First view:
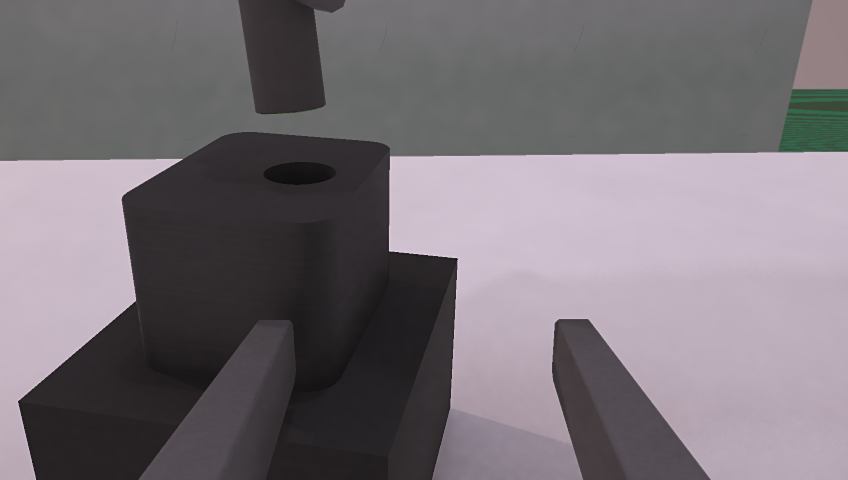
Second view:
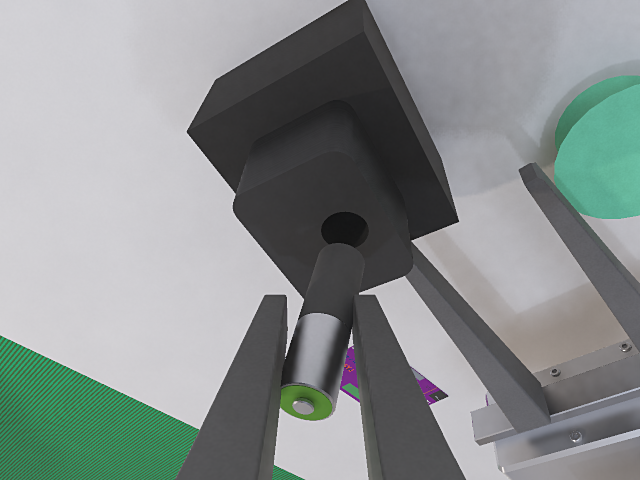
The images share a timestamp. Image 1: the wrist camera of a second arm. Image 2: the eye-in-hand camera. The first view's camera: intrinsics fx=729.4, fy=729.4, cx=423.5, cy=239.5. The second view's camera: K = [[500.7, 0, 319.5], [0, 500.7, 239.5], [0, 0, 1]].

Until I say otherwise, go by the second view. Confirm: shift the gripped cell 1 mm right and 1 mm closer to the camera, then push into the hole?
Not yet. Tilt the gripped cell's tail end 9 degrees right, pivoting on its tip. Then make that move, and guide it straight in.
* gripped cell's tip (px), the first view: [291, 109]
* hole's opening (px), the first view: [300, 172]
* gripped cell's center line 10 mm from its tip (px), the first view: [284, 59]
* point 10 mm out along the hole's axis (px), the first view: [298, 126]
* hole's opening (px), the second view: [344, 231]
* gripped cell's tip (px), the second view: [341, 260]
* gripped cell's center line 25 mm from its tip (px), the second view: [325, 321]
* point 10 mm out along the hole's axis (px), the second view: [344, 251]
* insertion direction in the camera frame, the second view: [0.05, -0.63, 0.78]
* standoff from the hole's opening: 14 mm
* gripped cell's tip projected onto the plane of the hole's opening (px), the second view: [342, 233]
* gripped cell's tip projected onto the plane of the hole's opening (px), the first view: [294, 172]
